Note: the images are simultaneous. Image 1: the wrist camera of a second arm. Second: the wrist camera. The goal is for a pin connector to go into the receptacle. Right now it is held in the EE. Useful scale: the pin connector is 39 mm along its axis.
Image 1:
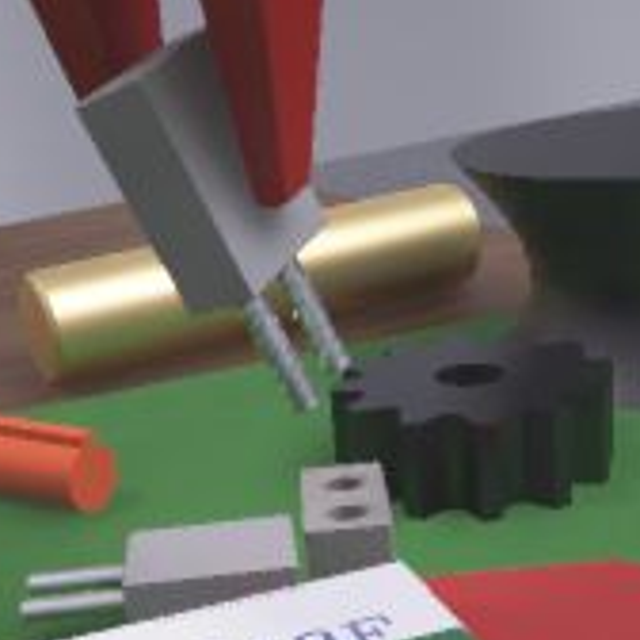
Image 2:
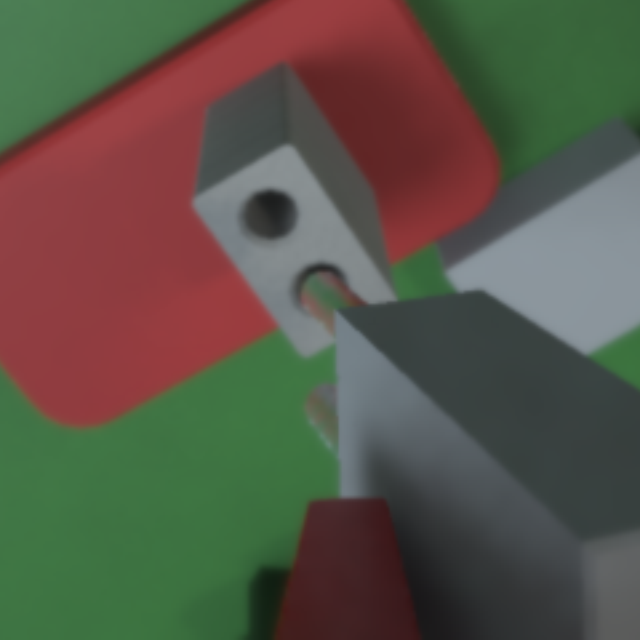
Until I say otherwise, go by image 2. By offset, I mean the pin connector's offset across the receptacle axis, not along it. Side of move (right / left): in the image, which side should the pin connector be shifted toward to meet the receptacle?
Left

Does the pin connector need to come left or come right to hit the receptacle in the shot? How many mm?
Left, 1 mm

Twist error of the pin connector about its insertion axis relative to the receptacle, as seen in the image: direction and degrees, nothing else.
clockwise 32°

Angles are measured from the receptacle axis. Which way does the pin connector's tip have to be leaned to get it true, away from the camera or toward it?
Toward

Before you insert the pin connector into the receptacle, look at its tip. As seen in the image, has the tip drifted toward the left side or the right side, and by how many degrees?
The left side, 17 degrees

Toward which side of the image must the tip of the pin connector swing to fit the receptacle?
Right
